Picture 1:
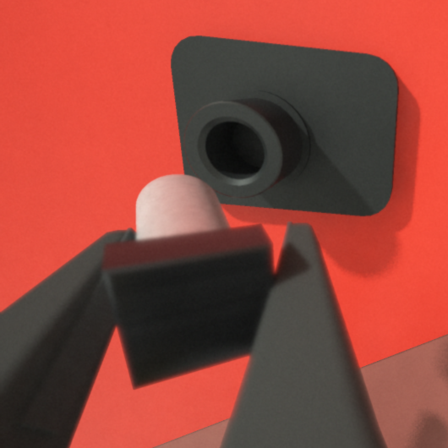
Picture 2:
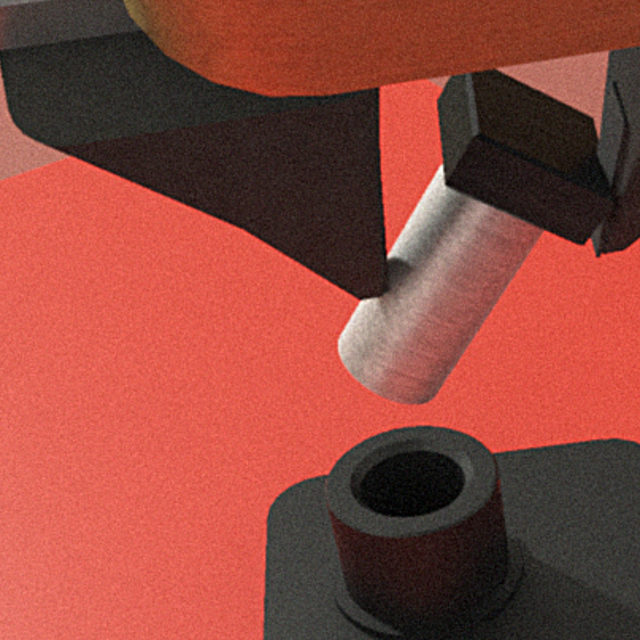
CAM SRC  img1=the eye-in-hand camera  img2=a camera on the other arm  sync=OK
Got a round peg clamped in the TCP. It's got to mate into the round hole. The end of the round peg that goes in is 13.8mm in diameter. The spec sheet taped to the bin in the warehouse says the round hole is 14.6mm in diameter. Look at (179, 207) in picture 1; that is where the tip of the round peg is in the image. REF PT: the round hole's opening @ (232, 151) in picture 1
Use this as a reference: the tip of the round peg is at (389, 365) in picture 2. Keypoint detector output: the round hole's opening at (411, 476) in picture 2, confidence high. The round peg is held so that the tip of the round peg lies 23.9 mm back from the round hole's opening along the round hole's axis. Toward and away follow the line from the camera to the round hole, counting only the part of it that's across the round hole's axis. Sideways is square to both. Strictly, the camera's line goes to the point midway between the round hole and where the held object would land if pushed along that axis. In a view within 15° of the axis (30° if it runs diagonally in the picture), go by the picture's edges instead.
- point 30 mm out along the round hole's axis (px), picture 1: (153, 181)
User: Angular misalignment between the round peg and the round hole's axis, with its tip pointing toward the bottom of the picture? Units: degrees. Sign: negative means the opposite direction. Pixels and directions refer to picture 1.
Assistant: -19
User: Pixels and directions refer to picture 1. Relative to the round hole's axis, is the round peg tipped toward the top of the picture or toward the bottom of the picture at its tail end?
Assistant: down
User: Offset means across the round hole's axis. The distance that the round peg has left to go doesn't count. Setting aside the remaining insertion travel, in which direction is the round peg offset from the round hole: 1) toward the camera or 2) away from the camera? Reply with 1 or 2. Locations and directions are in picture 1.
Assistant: 2
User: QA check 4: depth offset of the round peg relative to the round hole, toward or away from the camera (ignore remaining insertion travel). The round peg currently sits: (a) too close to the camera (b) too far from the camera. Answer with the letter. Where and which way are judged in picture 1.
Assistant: b
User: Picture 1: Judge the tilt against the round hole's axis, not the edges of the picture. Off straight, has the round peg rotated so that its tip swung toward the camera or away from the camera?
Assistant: Away from the camera
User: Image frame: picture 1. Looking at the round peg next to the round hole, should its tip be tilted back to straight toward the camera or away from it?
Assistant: Its tip should be tilted back toward the camera.
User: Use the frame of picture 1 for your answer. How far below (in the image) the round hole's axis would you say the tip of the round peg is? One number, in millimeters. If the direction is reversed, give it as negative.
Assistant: 6.2
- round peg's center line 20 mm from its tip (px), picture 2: (464, 245)
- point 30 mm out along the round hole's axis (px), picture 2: (379, 293)
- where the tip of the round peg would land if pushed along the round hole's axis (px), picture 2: (415, 509)
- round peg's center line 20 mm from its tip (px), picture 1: (190, 253)
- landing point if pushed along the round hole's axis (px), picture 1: (235, 179)
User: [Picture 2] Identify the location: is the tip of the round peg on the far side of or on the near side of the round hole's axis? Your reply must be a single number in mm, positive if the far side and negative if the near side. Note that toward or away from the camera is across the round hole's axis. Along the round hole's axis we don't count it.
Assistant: -6.9
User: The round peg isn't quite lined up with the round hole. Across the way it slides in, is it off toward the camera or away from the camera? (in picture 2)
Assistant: toward
